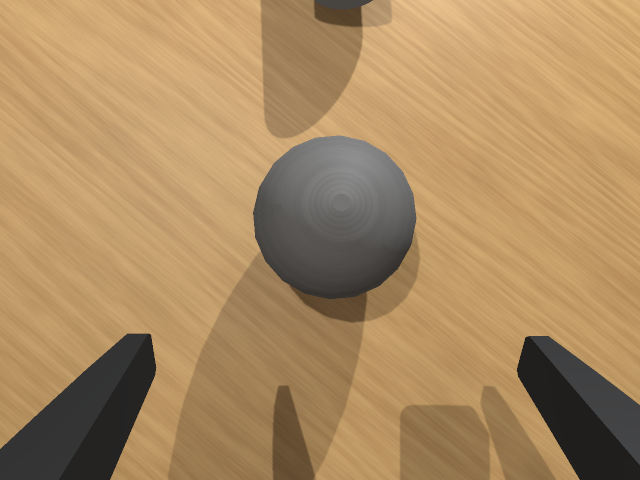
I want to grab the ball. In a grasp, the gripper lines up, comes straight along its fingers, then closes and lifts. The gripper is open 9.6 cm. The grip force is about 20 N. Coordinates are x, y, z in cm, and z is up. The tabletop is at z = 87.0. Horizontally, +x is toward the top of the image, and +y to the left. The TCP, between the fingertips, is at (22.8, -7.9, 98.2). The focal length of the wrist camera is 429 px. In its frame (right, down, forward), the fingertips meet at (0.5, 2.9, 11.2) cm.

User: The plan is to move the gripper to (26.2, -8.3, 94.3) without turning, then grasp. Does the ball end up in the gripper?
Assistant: No.

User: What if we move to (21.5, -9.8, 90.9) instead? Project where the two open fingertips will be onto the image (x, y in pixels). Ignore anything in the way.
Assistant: (255, 355) and (478, 357)

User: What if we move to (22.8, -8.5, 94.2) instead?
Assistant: (210, 333) and (480, 335)
